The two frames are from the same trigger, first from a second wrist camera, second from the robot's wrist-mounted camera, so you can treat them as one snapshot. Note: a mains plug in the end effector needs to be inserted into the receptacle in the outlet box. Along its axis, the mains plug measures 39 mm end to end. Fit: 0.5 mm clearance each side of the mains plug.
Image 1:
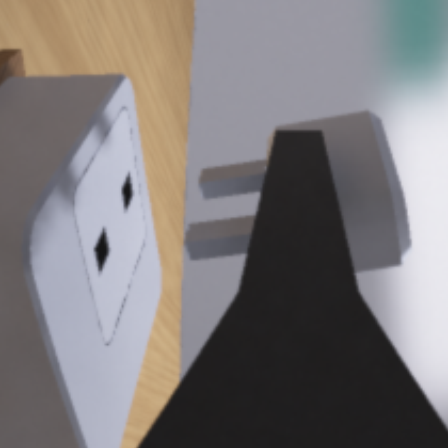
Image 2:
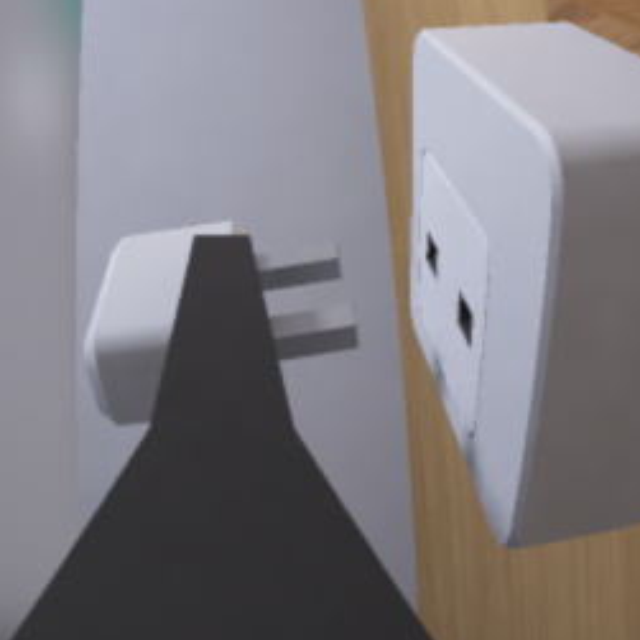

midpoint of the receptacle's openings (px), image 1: [115, 219]
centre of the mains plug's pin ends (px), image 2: [348, 289]
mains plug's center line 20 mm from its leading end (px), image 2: [222, 310]
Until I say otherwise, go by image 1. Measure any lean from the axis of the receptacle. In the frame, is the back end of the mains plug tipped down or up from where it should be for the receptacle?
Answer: up
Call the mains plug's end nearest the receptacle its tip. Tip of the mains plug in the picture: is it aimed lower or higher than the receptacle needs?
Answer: lower
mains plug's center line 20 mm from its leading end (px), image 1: [297, 196]
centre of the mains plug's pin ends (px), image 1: [194, 211]
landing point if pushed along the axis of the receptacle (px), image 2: [444, 281]
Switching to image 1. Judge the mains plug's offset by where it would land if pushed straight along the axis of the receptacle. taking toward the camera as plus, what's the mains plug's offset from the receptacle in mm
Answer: -1 mm
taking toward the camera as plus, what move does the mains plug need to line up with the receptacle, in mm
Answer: +1 mm
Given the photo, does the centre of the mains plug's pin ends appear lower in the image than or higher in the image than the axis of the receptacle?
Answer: higher
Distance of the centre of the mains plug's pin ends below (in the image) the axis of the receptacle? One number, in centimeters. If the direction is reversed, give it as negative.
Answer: -0.1
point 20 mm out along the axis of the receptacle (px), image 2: [320, 295]
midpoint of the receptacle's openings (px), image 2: [447, 284]
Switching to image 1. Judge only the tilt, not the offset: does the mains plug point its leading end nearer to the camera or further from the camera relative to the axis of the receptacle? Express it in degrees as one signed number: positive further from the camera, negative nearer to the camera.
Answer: 3
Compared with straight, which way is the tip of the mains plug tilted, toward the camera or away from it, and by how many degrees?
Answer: Away from the camera, 3°
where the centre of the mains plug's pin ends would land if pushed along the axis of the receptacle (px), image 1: [117, 211]
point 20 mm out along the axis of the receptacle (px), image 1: [217, 218]
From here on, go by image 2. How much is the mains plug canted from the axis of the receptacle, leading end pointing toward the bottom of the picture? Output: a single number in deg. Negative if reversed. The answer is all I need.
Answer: -6
